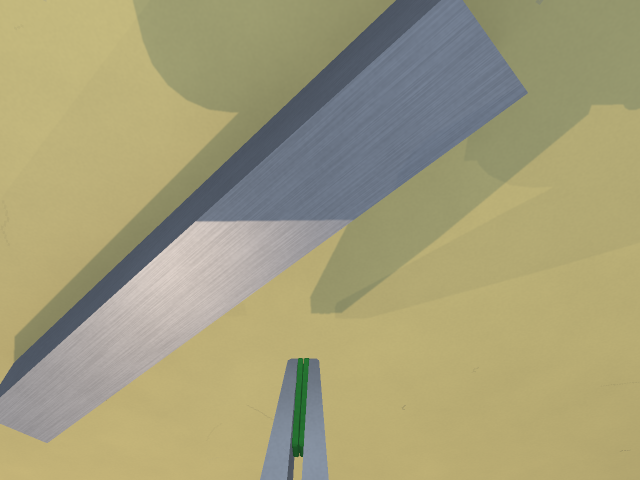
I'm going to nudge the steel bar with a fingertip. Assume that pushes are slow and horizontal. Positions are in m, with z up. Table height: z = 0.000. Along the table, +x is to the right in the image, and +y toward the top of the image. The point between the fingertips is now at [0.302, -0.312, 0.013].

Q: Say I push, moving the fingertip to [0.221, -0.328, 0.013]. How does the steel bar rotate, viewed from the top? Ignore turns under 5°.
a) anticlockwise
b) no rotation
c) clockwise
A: c

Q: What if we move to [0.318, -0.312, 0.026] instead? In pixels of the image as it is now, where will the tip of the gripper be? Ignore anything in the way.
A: [364, 405]

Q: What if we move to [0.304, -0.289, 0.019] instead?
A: [313, 323]

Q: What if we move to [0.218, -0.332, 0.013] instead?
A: [38, 397]

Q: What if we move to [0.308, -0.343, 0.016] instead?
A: [327, 431]
